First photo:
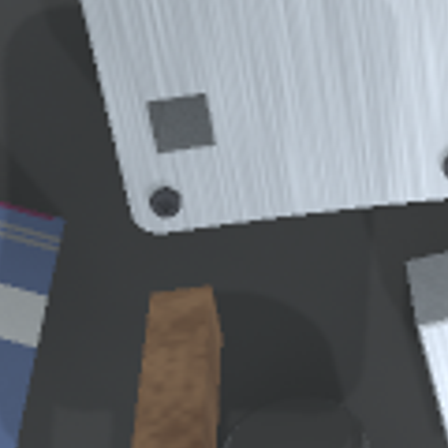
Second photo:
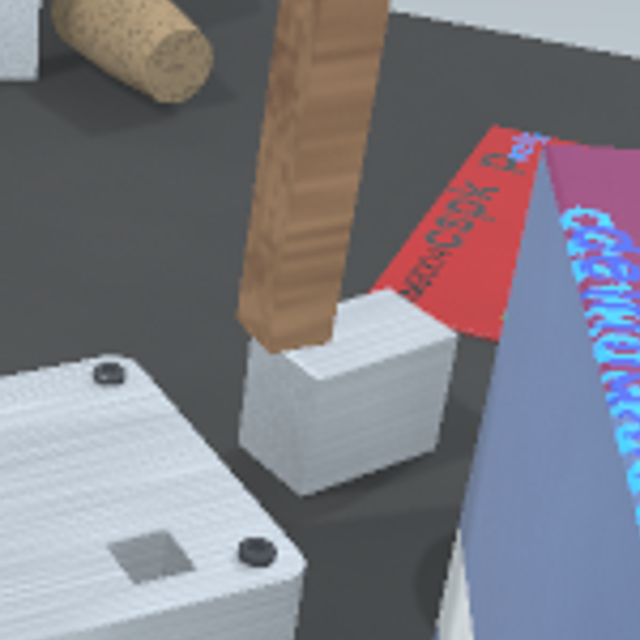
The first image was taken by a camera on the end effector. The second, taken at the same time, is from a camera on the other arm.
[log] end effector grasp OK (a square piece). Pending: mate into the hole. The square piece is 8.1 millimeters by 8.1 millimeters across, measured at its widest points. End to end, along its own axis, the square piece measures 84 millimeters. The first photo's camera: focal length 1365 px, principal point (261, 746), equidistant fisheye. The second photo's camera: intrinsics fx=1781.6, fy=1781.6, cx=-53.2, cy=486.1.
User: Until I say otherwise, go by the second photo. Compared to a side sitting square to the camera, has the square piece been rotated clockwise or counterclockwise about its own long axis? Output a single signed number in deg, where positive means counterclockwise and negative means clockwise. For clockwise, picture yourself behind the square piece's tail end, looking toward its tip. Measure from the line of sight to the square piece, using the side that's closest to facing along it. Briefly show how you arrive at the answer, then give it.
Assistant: Across its tip, its midline runs from (256, 339) to (309, 329)
Square to the camera, that would run from (252, 330) to (313, 338)
So it's rolled about 34° counterclockwise
Answer: 34
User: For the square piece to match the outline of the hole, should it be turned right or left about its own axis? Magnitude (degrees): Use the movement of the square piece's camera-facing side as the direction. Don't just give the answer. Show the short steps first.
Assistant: Across its tip, its midline runs from (256, 339) to (309, 329)
Matched to the hole, that would run from (256, 339) to (309, 329)
So it's rolled about 0°
Answer: 0°
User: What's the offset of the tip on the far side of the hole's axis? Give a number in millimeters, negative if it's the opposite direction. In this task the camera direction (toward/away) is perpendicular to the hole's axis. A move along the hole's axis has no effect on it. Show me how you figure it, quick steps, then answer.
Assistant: The second photo: tip at (282, 334), hole at (150, 556)
The first photo: tip at (186, 312), hole at (181, 123)
Let g be the gap along the axis, d the offset away from the second photo's camera, and s the offset to the right in the second photo
s ≈ 12.7 mm
In the second photo it looks 27.4 mm out along the axis: 0.79 g + 0.62 d - 0.02 s = 27.4
In the first photo it looks 3.3 mm across the axis (right is positive): 0.96 d - 0.27 s = 3.3
Solving: g = 29.5 mm, d = 7.0 mm
Answer: 7.0
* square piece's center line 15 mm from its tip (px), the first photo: (181, 377)
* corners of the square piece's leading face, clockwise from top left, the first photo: (155, 294), (208, 287), (217, 330), (165, 337)
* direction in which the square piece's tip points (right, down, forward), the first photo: [0.01, -0.78, 0.62]
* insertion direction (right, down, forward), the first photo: [-0.01, -0.78, 0.63]
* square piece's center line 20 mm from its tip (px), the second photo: (306, 179)
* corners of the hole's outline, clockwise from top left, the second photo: (105, 543), (166, 529), (197, 568), (134, 584)
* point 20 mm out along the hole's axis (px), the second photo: (163, 423)
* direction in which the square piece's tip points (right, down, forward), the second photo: [-0.02, 0.80, 0.60]
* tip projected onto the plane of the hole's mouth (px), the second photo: (255, 534)
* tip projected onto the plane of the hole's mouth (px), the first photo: (194, 208)
